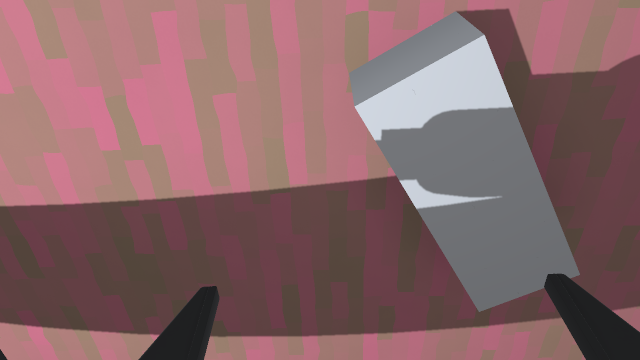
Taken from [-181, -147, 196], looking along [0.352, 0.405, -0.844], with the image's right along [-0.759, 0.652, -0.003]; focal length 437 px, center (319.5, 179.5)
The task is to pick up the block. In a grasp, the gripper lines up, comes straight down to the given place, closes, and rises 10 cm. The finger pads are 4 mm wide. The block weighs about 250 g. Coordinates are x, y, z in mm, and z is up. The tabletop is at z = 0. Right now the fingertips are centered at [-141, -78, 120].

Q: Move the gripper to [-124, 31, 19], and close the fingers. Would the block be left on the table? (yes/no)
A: yes
